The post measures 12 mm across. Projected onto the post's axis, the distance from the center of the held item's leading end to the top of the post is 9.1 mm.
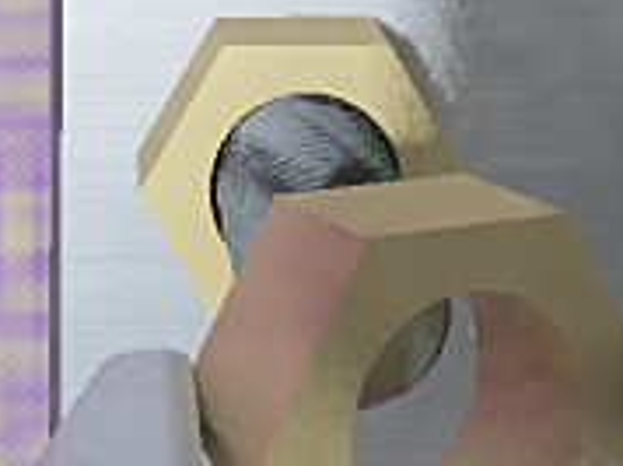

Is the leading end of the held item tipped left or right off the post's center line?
left
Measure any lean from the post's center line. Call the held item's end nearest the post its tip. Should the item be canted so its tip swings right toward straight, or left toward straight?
Right
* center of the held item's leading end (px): x=369, y=369
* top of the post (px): x=349, y=311
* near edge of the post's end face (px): x=315, y=215
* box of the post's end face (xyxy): [247, 209, 451, 413]
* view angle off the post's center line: 19°
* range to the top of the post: 13.5 cm
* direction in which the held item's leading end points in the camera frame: [-0.44, 0.02, 0.90]
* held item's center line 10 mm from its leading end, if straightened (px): x=395, y=442
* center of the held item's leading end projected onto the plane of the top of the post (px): x=349, y=313
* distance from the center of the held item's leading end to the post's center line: 0.1 mm
